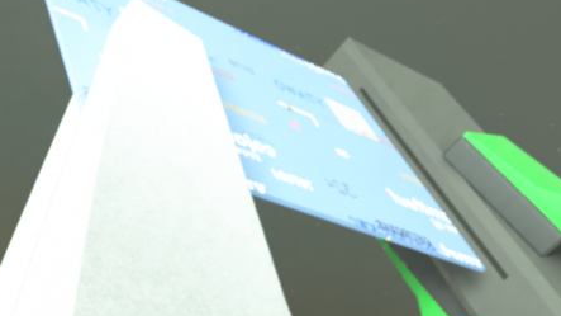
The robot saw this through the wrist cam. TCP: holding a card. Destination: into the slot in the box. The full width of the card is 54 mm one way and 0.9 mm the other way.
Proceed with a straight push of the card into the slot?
Yes. It's lined up and straight, so guide it straight in.

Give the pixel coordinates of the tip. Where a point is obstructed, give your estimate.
(403, 162)

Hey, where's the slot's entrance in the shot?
(423, 170)

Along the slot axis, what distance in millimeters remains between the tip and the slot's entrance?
7 mm

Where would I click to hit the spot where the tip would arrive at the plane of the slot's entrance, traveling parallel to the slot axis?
(423, 170)
